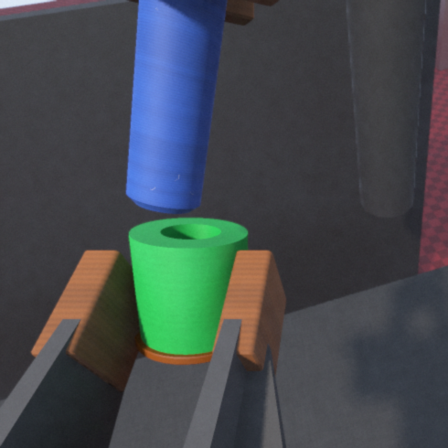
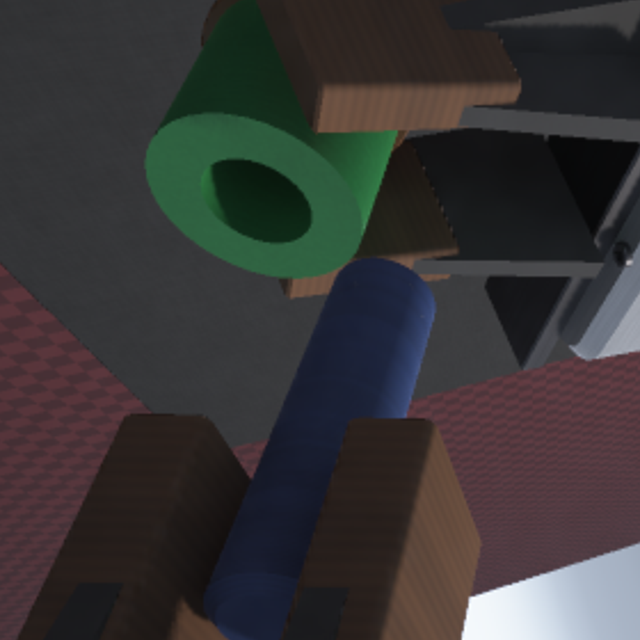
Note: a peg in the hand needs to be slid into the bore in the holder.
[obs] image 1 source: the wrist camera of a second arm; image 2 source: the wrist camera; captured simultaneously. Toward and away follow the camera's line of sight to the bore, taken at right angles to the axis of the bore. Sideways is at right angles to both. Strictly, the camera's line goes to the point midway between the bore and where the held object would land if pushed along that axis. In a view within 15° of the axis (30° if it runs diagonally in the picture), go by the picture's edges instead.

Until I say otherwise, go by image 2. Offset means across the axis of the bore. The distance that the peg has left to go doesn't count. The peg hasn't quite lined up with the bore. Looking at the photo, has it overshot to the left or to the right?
It has overshot to the right.
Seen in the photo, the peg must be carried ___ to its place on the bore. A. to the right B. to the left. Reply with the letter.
B
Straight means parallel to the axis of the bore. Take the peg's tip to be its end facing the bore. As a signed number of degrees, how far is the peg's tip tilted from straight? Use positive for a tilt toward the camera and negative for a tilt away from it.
-9.4°
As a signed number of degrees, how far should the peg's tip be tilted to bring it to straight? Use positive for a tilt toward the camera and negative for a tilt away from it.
+9.4°
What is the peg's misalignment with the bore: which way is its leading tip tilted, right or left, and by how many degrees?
Right, 2.1 degrees
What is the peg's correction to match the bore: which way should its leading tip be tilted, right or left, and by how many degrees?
Left, 2.1 degrees
